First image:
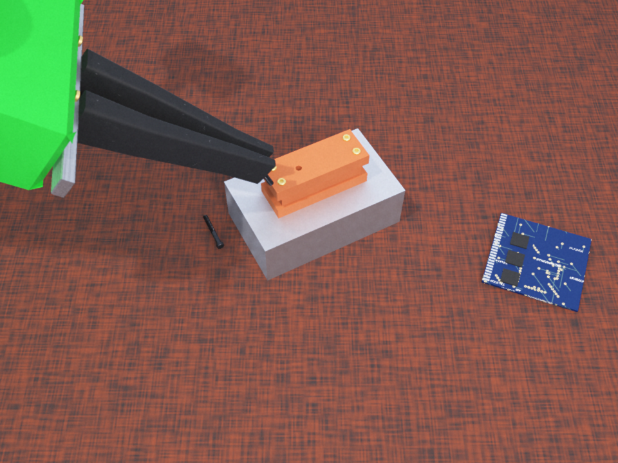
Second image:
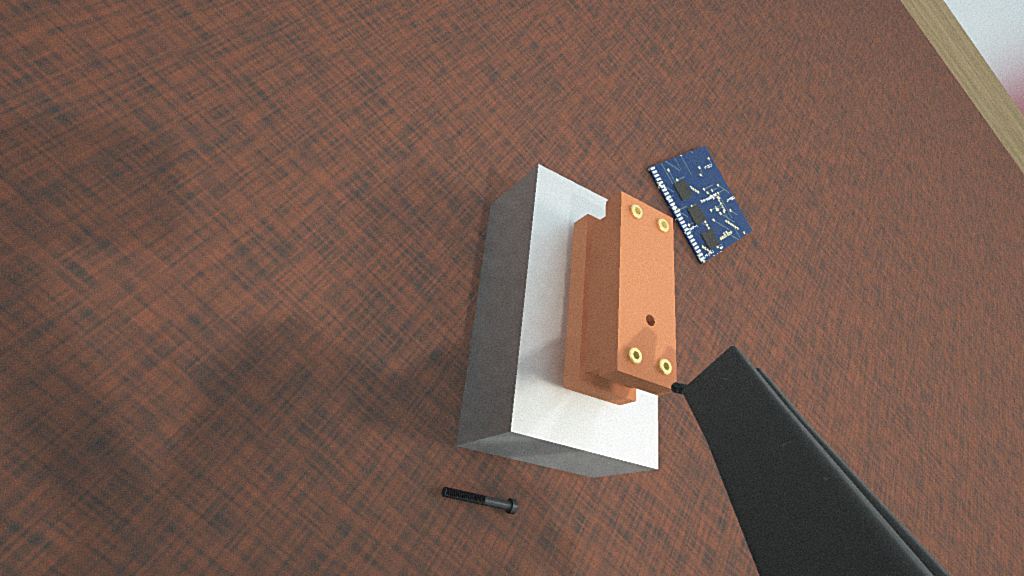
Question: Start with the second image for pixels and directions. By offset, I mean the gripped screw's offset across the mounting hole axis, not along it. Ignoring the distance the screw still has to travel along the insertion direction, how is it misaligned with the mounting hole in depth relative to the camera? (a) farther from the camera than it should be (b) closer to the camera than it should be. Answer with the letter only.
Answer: b

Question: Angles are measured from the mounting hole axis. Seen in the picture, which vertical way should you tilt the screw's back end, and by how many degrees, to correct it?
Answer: Up, 15°

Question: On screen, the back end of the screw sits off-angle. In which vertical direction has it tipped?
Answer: Down

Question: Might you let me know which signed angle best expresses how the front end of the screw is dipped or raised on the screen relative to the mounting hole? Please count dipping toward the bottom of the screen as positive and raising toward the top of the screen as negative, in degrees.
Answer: -15°

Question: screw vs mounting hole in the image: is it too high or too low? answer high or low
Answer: low

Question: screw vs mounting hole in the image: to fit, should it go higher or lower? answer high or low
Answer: high

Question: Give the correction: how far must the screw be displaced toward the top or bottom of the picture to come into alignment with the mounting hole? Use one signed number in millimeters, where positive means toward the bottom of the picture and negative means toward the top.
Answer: -19.8 mm
